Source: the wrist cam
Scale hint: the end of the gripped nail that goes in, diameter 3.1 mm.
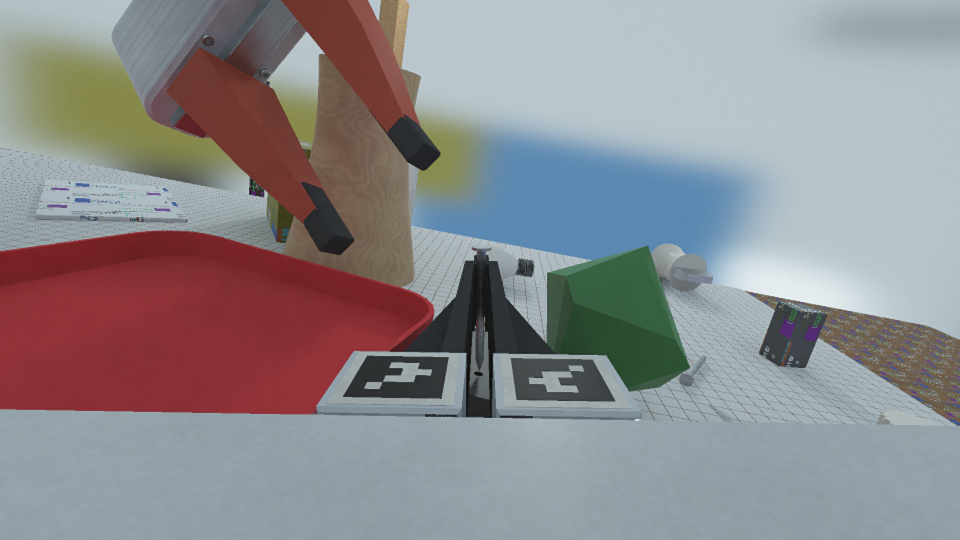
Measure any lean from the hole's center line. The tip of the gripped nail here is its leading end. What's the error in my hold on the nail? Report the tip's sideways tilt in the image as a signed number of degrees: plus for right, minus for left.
9°
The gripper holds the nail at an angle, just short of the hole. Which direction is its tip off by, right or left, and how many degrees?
Right, 9 degrees
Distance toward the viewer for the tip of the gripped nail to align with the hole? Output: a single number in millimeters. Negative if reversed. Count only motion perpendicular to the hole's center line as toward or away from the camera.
0.0
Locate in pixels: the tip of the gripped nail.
[479, 370]
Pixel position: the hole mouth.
[478, 373]
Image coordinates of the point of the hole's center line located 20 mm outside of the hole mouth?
[488, 323]
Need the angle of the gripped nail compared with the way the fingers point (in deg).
87°
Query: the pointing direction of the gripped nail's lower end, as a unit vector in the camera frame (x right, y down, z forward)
[-0.02, 0.96, 0.28]
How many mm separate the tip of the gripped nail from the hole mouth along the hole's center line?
1.4 mm
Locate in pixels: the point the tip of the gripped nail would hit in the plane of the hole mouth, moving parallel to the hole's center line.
[478, 373]
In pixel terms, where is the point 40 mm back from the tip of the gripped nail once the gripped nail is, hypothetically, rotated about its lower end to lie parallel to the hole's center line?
[500, 265]
